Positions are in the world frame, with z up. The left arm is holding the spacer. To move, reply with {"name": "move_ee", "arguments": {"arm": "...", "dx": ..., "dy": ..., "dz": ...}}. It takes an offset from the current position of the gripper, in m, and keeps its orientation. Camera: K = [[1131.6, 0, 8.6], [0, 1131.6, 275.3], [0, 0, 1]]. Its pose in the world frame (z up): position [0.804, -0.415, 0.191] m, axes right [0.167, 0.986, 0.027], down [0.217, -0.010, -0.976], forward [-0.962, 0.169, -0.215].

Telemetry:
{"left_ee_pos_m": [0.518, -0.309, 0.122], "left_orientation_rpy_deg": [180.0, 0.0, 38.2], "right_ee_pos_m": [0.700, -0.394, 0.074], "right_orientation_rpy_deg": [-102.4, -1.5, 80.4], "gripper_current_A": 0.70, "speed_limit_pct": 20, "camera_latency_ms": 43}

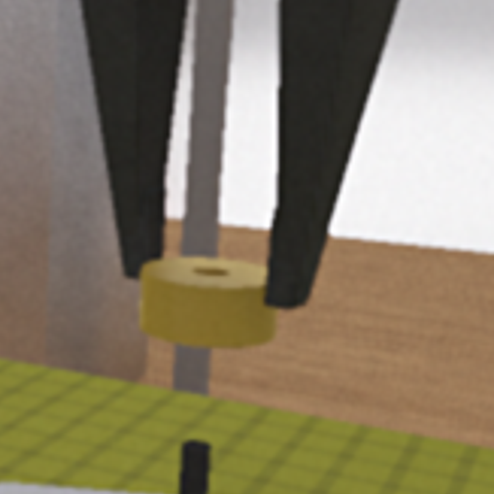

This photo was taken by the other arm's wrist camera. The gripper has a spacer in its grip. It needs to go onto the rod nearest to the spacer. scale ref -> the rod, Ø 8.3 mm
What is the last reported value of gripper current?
0.70 A
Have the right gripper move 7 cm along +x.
{"name": "move_ee", "arguments": {"arm": "right", "dx": 0.070, "dy": 0.000, "dz": 0.000}}
